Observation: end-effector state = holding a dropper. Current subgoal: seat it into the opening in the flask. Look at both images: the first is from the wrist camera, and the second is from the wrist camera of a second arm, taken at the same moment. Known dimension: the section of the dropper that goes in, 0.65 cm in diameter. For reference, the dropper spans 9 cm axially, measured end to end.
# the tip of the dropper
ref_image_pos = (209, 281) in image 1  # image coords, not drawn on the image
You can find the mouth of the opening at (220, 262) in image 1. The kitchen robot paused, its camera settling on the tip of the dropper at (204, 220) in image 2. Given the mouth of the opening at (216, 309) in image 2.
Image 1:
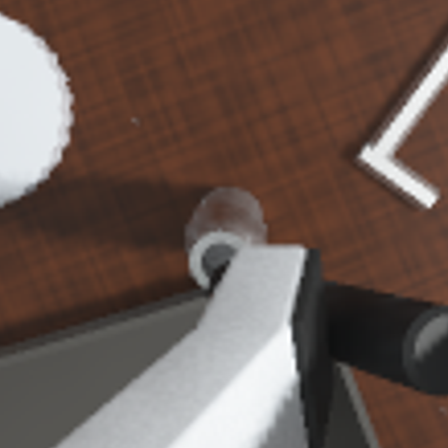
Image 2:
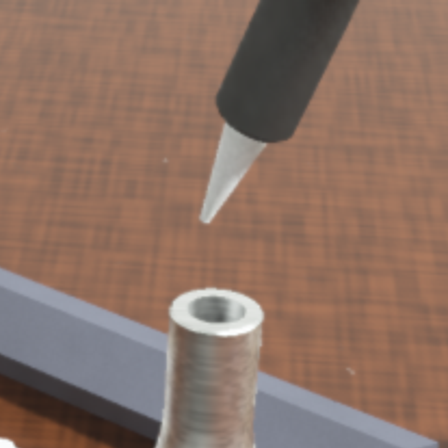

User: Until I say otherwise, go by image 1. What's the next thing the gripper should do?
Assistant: Tilt the dropper's rear end 19.9 degrees left and 2.9 degrees toward the bottom of the picture, pivoting on its tip. Shift the dropper 1.9 mm right and 1.9 mm toward the top of the picture. Then push it straight in.
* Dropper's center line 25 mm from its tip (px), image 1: (254, 295)
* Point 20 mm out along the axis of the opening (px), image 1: (217, 277)
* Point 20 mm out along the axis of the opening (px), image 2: (226, 172)
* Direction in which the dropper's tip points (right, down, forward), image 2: [-0.38, 0.67, 0.64]
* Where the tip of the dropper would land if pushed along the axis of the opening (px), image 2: (198, 311)
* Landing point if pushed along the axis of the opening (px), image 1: (211, 271)
